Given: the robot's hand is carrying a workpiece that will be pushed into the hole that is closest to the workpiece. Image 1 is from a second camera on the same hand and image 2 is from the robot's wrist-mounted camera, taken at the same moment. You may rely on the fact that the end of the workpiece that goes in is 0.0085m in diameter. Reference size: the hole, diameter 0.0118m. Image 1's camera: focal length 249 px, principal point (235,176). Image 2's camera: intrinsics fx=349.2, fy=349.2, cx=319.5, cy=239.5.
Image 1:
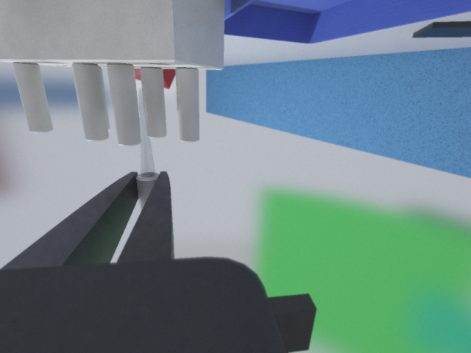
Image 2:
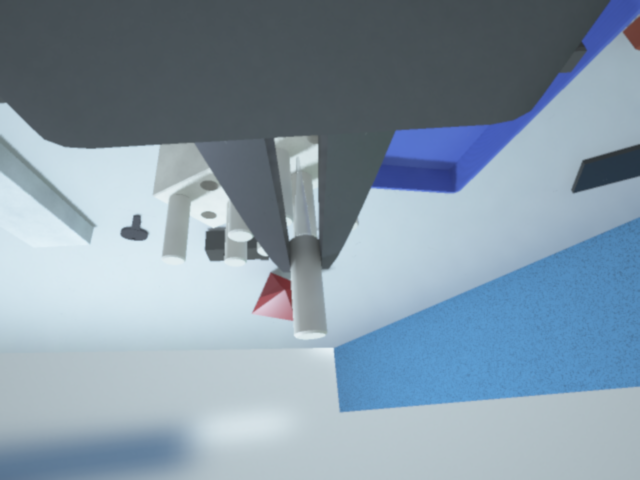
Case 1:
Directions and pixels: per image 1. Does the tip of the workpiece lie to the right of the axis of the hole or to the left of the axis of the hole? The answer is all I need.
left
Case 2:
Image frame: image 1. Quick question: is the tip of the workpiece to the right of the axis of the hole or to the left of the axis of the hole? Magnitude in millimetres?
11 mm left
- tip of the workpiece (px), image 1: (140,88)
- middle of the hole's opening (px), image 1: (160,64)
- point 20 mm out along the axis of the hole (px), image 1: (162,103)
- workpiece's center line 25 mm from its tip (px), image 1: (144,133)
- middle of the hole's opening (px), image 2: (317,136)
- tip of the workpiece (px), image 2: (297,157)
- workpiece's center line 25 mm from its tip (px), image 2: (300,195)
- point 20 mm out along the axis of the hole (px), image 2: (320,165)
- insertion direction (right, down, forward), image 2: [-0.09, -0.89, 0.44]
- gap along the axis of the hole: 12 mm
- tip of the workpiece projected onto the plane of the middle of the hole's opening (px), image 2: (296,139)
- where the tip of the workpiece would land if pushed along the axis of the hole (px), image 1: (138,63)
